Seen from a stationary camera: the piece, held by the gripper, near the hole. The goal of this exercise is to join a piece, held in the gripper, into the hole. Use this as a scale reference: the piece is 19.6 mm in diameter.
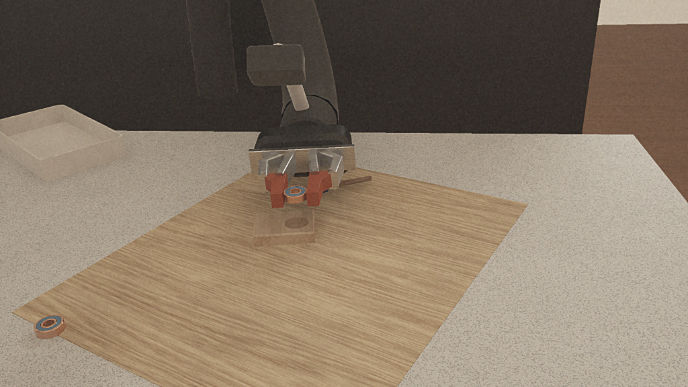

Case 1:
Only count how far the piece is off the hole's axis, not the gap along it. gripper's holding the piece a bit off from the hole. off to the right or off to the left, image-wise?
to the right
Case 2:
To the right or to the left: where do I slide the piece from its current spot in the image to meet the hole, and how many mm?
To the left, 1.4 mm
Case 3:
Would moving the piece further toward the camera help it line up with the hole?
No
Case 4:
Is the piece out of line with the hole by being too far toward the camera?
Yes
